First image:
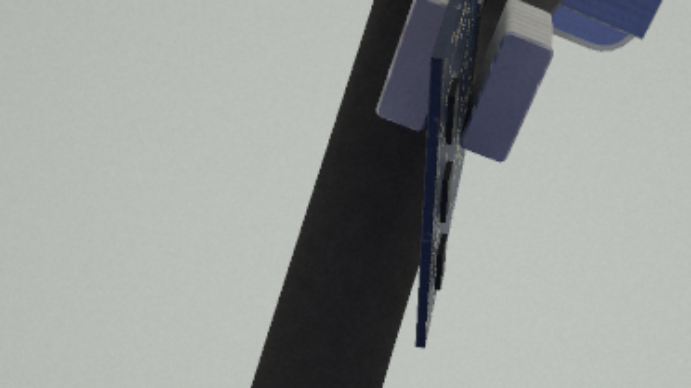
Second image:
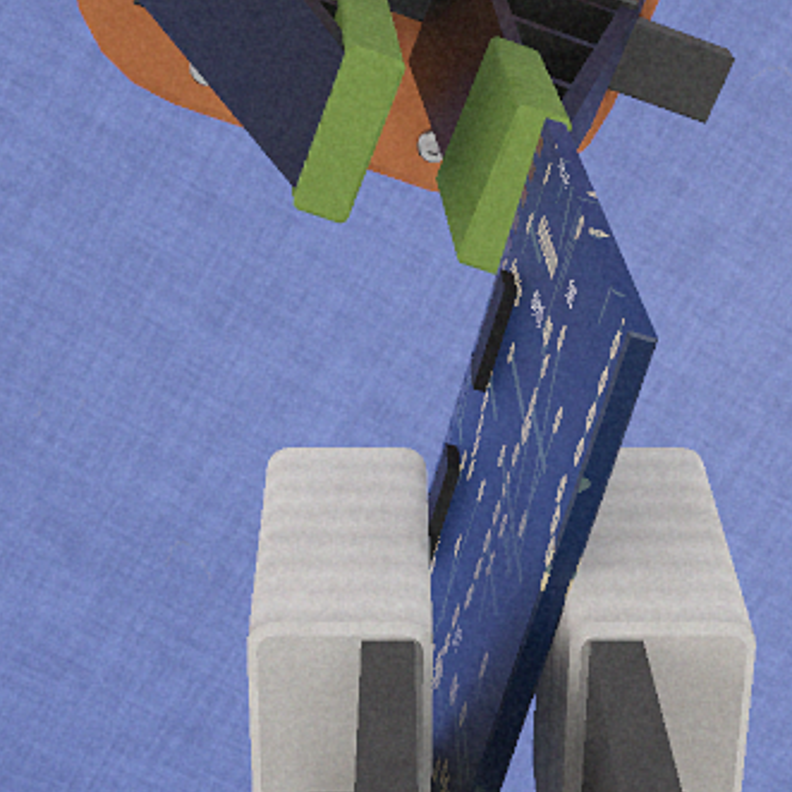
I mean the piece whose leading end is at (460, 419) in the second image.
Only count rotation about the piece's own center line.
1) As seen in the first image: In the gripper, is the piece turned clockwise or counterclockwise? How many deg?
Counterclockwise, 16°
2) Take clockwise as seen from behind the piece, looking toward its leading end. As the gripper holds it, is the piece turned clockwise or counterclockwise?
Clockwise
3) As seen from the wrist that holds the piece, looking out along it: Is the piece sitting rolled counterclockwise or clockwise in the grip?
Clockwise
